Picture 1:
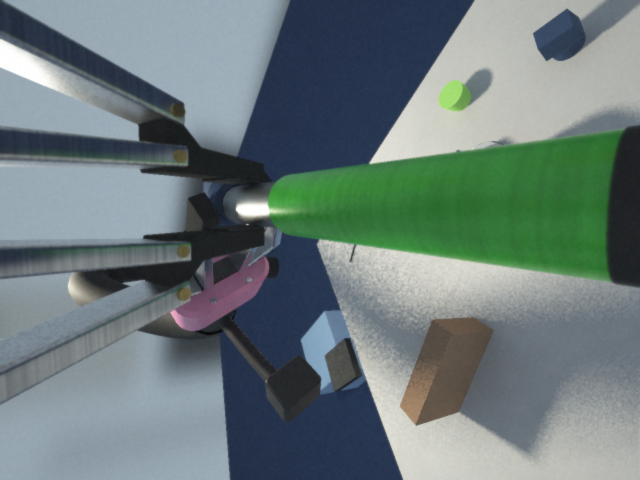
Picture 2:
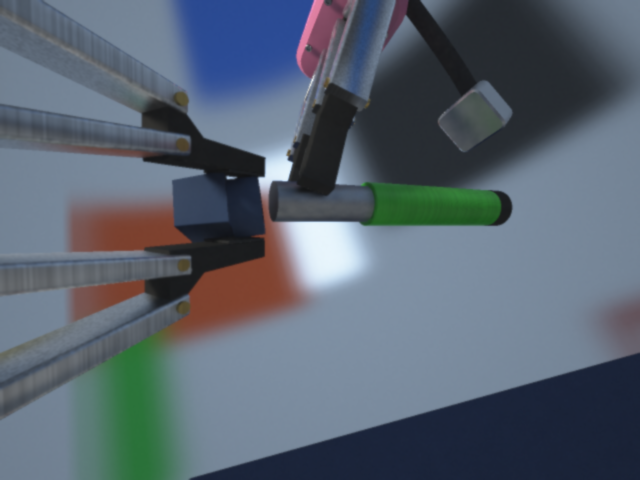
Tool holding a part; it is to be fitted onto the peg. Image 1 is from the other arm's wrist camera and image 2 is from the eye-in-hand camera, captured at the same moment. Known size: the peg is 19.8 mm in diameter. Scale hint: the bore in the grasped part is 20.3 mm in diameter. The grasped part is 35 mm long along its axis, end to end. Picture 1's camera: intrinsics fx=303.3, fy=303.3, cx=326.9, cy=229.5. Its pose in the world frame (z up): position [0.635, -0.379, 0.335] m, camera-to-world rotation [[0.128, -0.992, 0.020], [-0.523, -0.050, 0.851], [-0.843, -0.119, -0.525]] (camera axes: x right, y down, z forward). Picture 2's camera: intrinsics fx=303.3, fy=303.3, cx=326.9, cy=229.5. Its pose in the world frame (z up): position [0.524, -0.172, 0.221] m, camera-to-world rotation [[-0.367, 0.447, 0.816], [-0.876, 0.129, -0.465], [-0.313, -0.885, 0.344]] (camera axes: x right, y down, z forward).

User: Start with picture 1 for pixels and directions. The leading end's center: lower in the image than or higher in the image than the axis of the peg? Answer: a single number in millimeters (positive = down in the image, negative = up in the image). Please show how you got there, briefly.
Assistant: Leading end at (240, 202), peg at (241, 204)
Gap along the axis ≈ 5.2 mm
Pushed straight on, it lands at (244, 202)
Its miss has a component of 2.4 px up in the image
Scale that way ≈ 1.9 px/mm
Offset = 2.4 / 1.9 = 1.3 mm
=> -1.3
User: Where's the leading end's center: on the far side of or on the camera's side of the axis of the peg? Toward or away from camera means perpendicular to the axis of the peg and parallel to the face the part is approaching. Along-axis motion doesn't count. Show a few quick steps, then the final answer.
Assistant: Picture 1: leading end at (240, 202), peg at (241, 204)
Picture 2: leading end at (262, 205), peg at (273, 201)
Let g be the gap along the axis, d the offset away from picture 1's camera, and s the offset downward in picture 1
s ≈ -1.3 mm
In picture 1 it looks 0.4 mm out along the axis: 0.4 g - 0.92 d - 0.01 s = 0.4
In picture 2 it looks 5.2 mm out along the axis: 0.97 g - 0.09 d - 0.23 s = 5.2
Solving: g = 5.2 mm, d = 1.9 mm
=> Far side
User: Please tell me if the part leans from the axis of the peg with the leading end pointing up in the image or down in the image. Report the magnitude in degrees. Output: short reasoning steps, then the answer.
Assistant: Leading end at (240, 202)
30 mm back along its center line: (223, 189)
If it were straight, that would be at (220, 202)
The difference has a component of 12.7 px up in the image
At about 1.62 px/mm, that's 12.7 / 1.62 = 7.8 mm
Its back end leans asin(7.8 / 30) = 15° that way, so its leading end points down in the image
=> Down, 15°
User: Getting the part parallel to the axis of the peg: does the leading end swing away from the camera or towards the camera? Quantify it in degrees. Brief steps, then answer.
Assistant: Leading end at (240, 202)
30 mm back along its center line: (223, 189)
If it were straight, that would be at (220, 202)
The difference has a component of 2.2 px away from the camera
At about 1.6 px/mm, that's 2.2 / 1.6 = 1.4 mm
Its back end leans asin(1.4 / 30) = 3° that way, so its leading end points towards the camera
=> Away, 3°
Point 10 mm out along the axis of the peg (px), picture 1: (233, 204)
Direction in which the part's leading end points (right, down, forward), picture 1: [0.58, 0.33, -0.75]
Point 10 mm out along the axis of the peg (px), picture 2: (252, 200)
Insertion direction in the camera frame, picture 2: [0.91, -0.01, 0.41]
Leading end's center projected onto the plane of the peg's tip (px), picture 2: (272, 205)
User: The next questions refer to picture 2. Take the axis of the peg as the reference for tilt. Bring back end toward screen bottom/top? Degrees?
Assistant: Toward screen top, 8°
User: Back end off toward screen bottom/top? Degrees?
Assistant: Toward screen bottom, 8°
